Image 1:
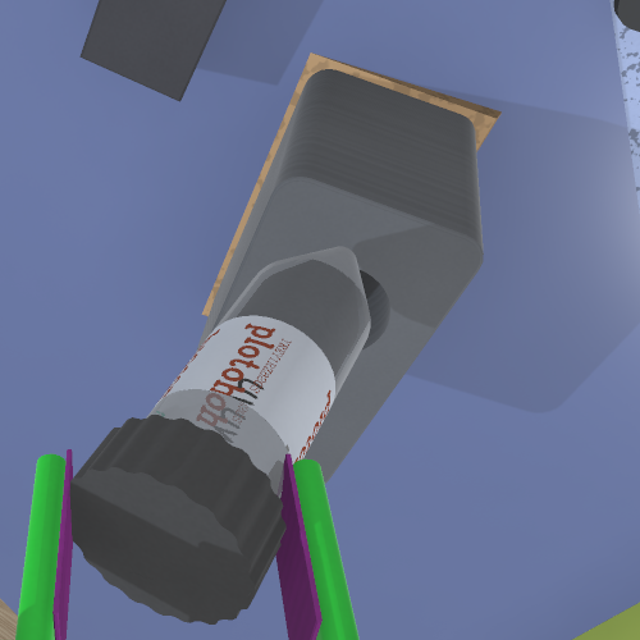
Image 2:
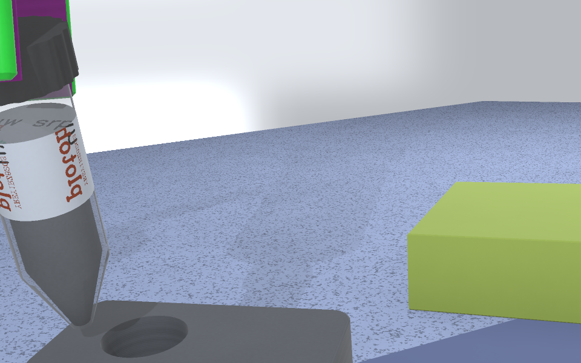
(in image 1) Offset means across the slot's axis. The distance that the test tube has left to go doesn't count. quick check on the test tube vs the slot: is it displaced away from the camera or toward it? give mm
toward the camera, 16.1 mm
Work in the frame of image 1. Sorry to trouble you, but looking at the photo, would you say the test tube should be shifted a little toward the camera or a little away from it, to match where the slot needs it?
away
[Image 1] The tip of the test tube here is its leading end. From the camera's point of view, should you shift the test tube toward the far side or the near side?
The far side
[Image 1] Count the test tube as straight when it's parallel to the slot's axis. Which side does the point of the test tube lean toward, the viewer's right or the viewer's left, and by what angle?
The viewer's right, 13°
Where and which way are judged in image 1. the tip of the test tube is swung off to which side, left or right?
right
